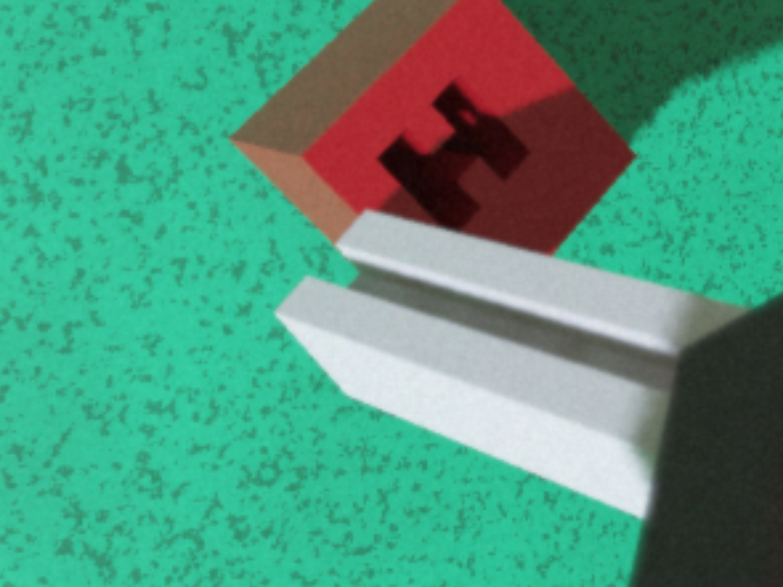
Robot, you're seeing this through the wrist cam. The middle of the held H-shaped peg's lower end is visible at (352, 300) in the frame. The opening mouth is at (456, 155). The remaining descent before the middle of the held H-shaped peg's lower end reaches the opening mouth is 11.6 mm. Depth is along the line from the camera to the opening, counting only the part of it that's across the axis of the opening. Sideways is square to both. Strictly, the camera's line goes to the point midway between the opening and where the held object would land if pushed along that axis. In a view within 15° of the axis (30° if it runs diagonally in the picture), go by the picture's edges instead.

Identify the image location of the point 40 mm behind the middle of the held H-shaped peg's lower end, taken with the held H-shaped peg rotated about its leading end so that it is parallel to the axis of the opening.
(487, 369)

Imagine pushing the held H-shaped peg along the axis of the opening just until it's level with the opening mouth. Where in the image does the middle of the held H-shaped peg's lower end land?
(323, 285)

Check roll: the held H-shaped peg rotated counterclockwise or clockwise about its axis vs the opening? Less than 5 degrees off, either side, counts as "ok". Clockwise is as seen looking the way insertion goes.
ok

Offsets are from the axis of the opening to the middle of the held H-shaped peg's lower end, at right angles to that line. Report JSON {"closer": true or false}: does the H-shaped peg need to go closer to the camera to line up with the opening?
{"closer": false}

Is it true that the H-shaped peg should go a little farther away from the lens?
Yes

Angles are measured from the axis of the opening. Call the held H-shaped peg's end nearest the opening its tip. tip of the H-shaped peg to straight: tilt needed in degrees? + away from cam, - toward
+16°

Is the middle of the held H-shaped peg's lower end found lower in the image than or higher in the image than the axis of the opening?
Lower

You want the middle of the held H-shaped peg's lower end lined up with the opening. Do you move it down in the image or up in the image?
Up

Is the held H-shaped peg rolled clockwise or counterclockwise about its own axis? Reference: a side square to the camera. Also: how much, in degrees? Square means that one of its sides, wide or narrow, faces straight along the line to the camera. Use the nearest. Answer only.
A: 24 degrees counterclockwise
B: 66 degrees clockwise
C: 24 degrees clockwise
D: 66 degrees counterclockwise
C
